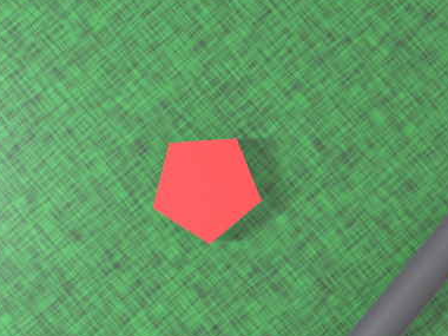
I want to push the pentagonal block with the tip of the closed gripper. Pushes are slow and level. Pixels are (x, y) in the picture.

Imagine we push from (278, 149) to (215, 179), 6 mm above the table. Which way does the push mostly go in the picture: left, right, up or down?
left

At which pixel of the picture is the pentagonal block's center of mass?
(205, 186)

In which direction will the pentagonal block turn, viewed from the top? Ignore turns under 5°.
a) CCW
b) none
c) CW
b
